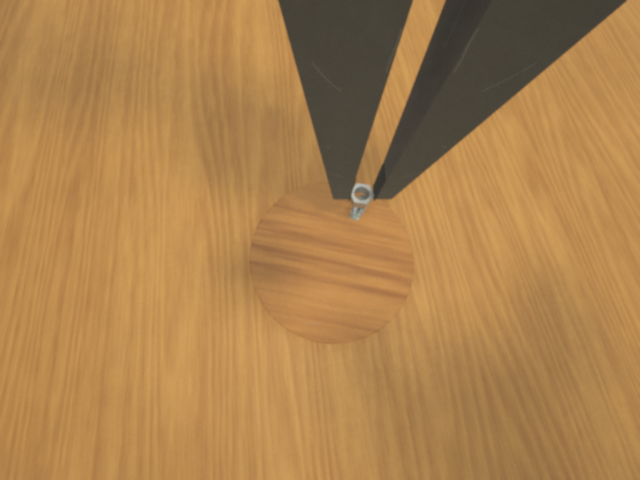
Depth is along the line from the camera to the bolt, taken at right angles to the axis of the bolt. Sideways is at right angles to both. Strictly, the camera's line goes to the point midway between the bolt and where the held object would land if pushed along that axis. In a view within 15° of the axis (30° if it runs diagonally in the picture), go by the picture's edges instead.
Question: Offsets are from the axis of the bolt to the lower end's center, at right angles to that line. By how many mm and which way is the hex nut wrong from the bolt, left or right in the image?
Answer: 1.7 mm left
